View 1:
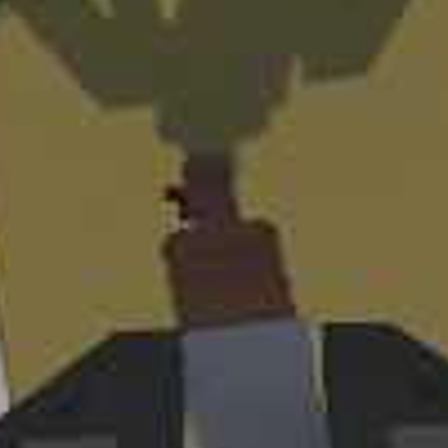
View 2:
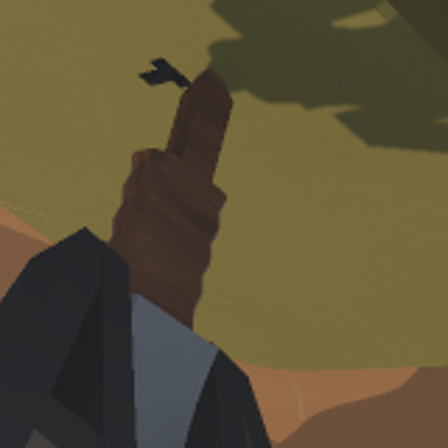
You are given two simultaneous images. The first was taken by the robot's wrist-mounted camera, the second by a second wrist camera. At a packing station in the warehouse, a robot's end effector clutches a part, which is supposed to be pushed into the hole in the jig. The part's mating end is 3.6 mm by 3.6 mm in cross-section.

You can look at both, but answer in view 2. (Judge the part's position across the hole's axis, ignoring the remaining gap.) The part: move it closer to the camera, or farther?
Farther
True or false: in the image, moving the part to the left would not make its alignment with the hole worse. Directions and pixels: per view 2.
True
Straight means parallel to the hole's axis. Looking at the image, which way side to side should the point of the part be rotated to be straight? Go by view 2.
Right
